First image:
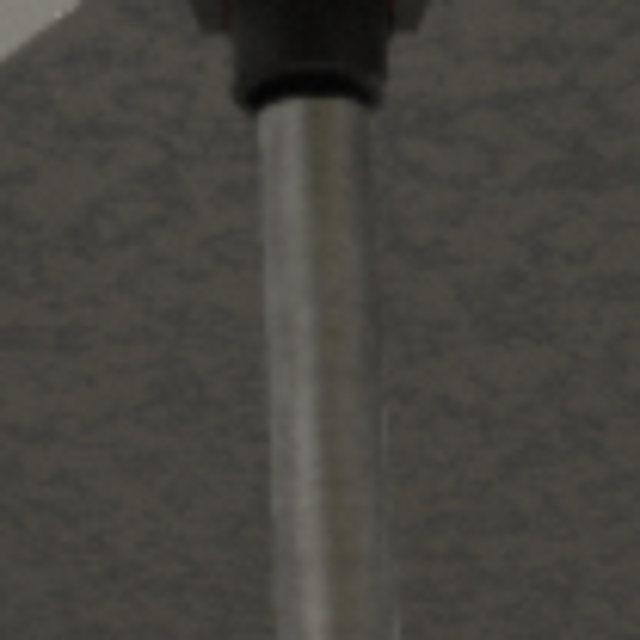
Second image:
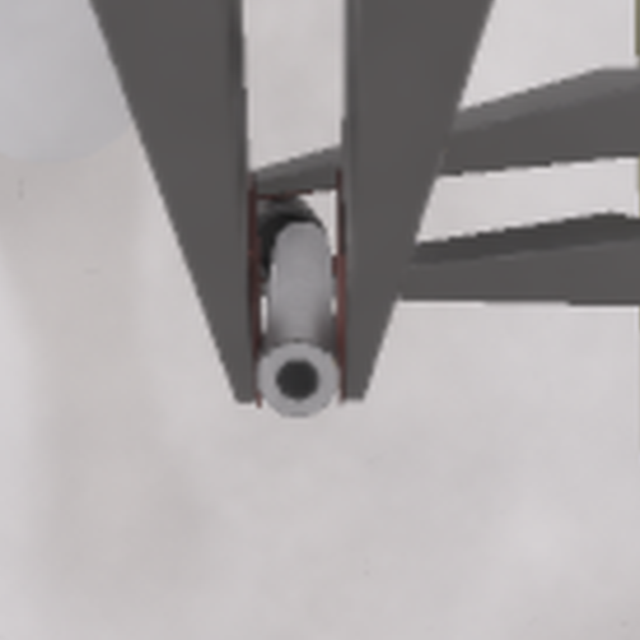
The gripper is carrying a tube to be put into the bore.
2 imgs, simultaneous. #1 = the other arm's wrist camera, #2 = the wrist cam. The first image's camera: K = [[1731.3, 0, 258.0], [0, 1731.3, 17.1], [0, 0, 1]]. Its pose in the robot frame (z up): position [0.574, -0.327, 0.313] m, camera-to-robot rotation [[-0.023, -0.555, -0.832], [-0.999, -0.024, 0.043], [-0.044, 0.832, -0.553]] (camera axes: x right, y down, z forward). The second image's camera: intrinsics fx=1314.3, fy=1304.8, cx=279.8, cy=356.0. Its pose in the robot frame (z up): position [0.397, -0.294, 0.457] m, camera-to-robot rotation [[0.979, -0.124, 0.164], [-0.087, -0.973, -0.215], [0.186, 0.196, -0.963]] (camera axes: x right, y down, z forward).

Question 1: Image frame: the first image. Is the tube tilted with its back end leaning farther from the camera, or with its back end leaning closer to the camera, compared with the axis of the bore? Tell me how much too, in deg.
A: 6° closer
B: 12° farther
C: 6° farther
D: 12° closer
C
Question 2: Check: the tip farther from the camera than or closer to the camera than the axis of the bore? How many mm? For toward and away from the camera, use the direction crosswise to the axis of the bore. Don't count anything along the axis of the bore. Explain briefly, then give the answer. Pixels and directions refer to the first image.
Tip at [314, 115], bore at [308, 98]
Gap along the axis ≈ 2.7 mm
Pushed straight in, it lands at [314, 87]
Its miss has a component of 10.9 px closer to the camera
Scale that way ≈ 4.55 px/mm
Offset = 10.9 / 4.55 = 2.4 mm
Answer: closer, 2.4 mm
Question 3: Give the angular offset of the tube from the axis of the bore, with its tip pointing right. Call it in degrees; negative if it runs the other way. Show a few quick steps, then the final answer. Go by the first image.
Tip at [314, 115]
30 mm back along its center line: [329, 460]
If it were straight, that would be at [313, 454]
The difference has a component of 16.5 px right
At about 12.19 px/mm, that's 16.5 / 12.19 = 1.4 mm
Its back end leans asin(1.4 / 30) = 3° that way, so its tip points left
Answer: -3
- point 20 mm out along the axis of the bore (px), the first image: [307, 311]
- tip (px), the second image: [302, 249]
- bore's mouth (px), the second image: [287, 245]
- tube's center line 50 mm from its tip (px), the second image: [299, 324]
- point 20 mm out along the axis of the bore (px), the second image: [296, 264]
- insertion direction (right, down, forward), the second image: [-0.07, -0.23, 0.97]
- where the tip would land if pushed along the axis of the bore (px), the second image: [301, 247]
